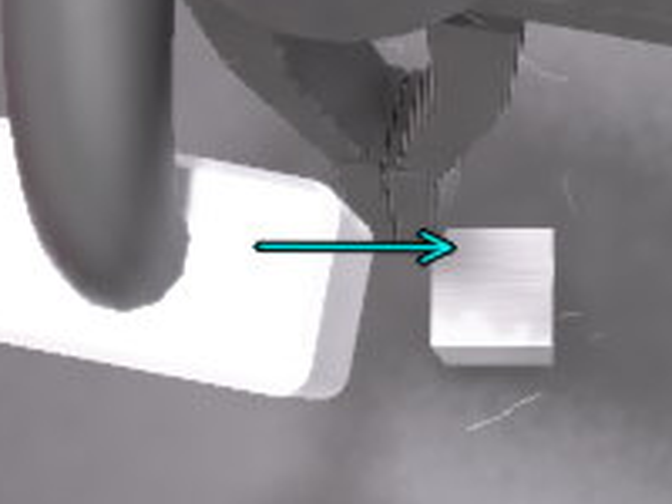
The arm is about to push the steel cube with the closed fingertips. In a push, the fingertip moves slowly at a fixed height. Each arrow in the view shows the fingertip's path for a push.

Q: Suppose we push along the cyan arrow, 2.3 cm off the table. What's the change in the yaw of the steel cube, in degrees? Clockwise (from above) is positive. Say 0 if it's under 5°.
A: 19
